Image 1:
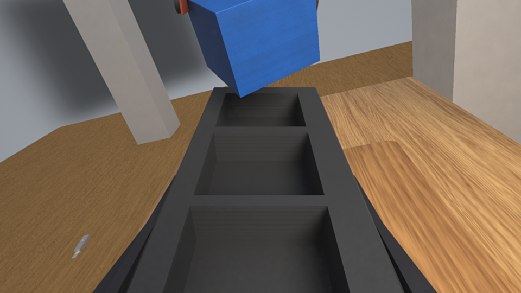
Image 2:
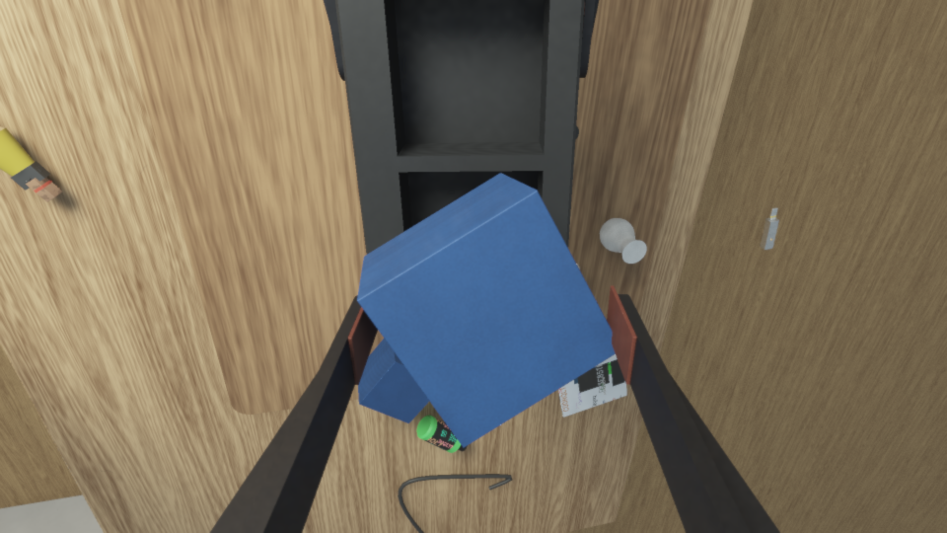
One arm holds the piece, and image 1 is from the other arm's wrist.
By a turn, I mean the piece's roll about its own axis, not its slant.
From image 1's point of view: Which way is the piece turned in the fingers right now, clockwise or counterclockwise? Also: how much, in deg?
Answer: 29 degrees counterclockwise
